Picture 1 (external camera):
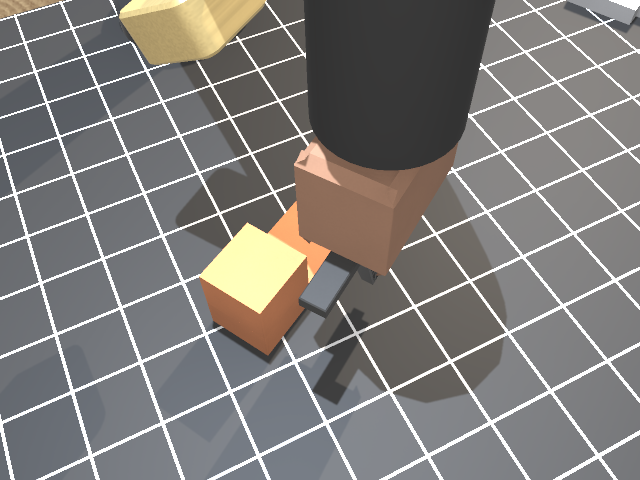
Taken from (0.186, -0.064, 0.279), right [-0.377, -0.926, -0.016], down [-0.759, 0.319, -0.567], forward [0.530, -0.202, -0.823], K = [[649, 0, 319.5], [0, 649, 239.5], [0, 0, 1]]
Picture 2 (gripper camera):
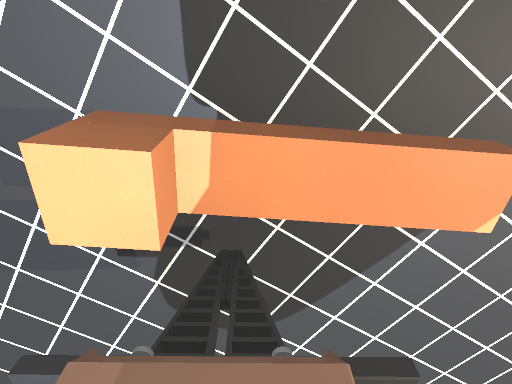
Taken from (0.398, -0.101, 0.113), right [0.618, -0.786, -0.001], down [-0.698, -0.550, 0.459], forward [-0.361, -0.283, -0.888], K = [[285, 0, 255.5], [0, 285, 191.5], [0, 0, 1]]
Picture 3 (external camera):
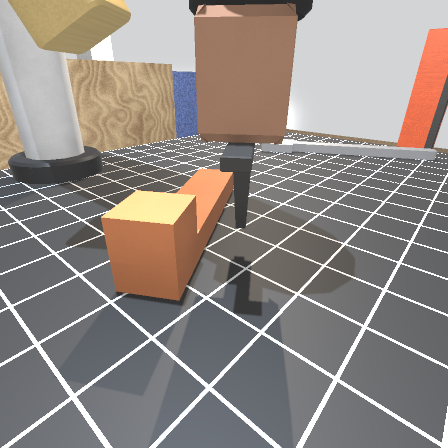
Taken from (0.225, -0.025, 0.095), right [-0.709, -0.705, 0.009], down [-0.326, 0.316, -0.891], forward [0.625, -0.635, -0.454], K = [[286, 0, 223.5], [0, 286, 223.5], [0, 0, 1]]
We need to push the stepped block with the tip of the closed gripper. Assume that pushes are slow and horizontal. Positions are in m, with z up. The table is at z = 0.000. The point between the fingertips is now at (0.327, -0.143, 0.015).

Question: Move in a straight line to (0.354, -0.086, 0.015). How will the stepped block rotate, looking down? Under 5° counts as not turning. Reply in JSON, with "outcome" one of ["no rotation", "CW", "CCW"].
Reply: {"outcome": "CW"}
